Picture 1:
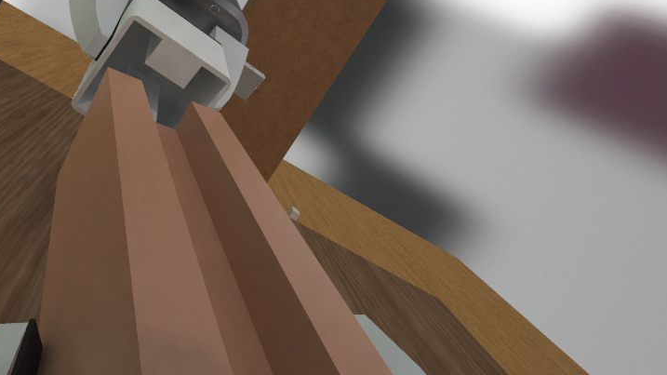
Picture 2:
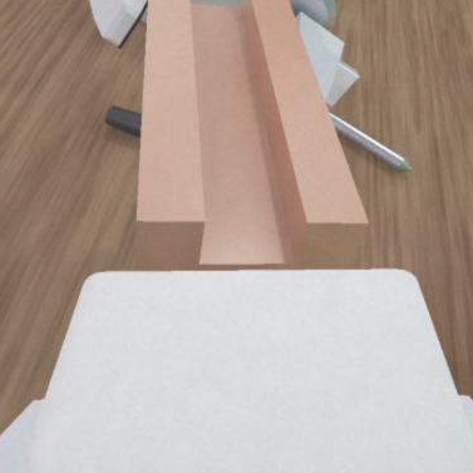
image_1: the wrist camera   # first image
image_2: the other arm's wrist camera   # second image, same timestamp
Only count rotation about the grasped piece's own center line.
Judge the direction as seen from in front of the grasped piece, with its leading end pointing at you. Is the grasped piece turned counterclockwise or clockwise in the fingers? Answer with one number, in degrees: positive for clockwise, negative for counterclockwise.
-28
